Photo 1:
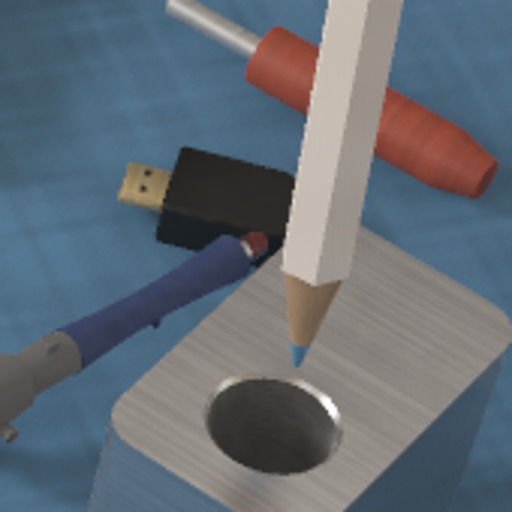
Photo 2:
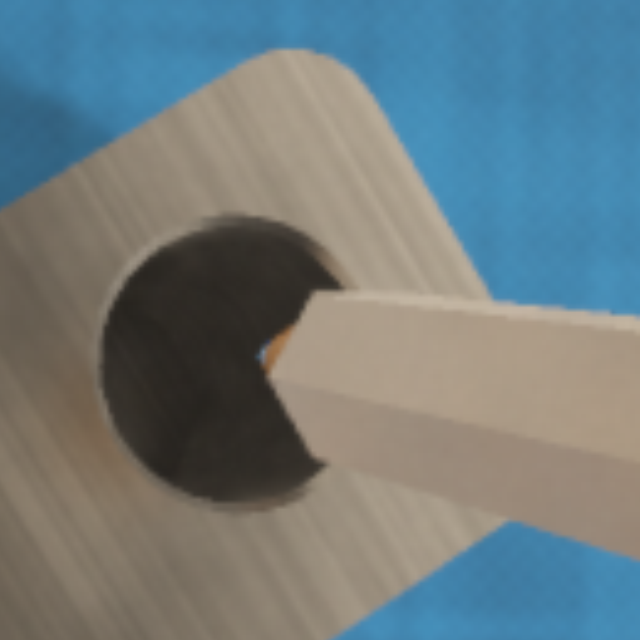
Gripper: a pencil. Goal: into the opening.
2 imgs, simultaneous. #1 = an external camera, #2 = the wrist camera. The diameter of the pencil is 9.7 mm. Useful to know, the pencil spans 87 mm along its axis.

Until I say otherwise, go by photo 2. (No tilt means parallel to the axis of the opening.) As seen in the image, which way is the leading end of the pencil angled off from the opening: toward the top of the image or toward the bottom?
top
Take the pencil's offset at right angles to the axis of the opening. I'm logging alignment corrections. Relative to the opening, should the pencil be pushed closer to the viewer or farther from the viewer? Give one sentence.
It should be pushed farther from the viewer.
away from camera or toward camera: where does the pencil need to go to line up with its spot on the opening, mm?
away from camera, 1.2 mm
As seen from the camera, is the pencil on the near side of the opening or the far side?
near
